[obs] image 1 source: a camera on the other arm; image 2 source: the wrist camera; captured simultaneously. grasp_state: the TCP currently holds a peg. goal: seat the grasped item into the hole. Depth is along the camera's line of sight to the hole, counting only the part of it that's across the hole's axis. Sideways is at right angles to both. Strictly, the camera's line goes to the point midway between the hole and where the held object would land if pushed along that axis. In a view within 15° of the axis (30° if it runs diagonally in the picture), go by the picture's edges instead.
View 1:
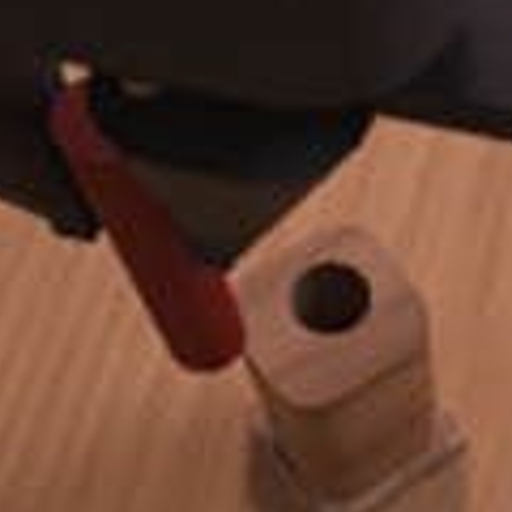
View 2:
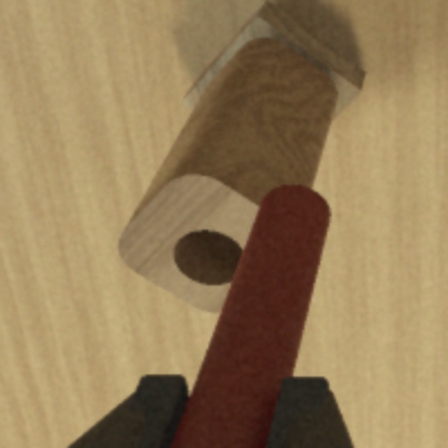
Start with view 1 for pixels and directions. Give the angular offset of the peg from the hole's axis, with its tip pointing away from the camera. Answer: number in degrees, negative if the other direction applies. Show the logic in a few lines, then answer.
Tip at (207, 337)
50 mm back along its center line: (138, 186)
If it were straight, that would be at (138, 186)
The difference has a component of 0.3 px nearer to the camera
At about 6.11 px/mm, that's 0.3 / 6.11 = 0.0 mm
Its tail end leans asin(0.0 / 50) = 0° that way
Final answer: 0

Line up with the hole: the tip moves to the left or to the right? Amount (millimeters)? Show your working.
Tip at (207, 337), hole at (330, 297)
Gap along the axis ≈ 0.9 mm
Pushed straight in, it lands at (208, 339)
Its miss has a component of 129.6 px to the left
Scale that way ≈ 5.75 px/mm
Offset = 129.6 / 5.75 = 22.5 mm
Final answer: 22.5 mm right
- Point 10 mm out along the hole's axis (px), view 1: (324, 271)
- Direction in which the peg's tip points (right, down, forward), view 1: [-0.02, 0.39, 0.92]
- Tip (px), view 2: (295, 212)
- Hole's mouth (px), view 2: (209, 258)
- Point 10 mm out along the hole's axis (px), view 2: (193, 297)
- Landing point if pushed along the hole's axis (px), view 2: (296, 209)
